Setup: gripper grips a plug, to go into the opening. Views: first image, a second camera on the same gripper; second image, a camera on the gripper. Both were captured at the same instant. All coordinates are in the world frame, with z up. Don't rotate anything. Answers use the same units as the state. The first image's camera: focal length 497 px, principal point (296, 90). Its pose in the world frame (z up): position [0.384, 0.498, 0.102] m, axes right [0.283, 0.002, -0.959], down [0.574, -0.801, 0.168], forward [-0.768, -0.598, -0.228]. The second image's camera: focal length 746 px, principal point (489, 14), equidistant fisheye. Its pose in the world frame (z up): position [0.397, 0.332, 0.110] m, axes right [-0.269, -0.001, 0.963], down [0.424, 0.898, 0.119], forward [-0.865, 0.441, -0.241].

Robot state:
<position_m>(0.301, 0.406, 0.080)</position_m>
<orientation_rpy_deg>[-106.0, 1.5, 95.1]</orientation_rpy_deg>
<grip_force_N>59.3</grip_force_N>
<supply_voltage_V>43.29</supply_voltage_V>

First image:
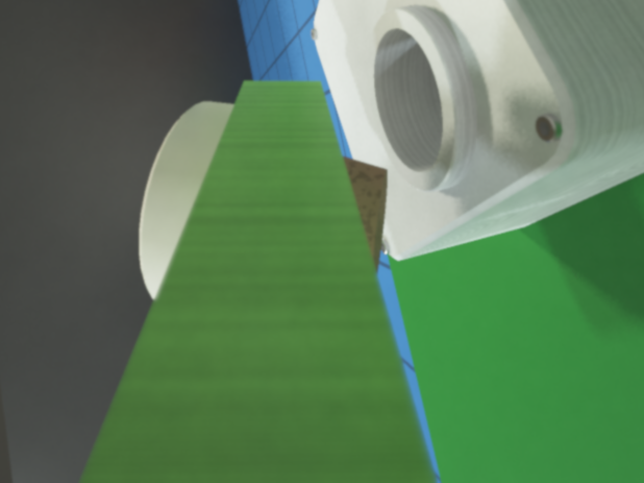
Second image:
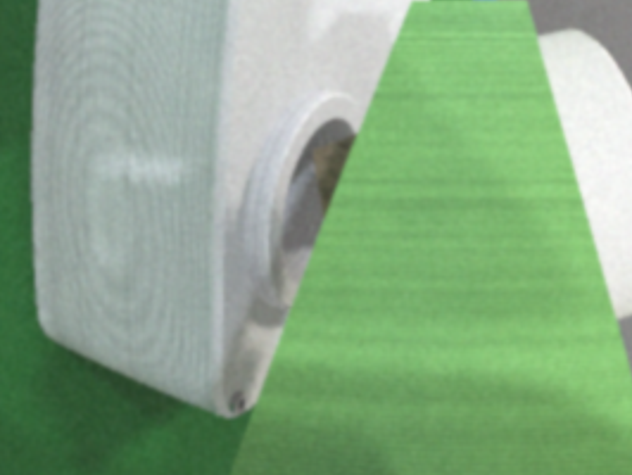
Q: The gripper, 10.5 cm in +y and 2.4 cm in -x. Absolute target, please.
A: (0.277, 0.511, 0.080)
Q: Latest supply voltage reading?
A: 43.29 V
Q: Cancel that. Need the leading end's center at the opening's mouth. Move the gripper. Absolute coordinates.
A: (0.279, 0.422, 0.066)
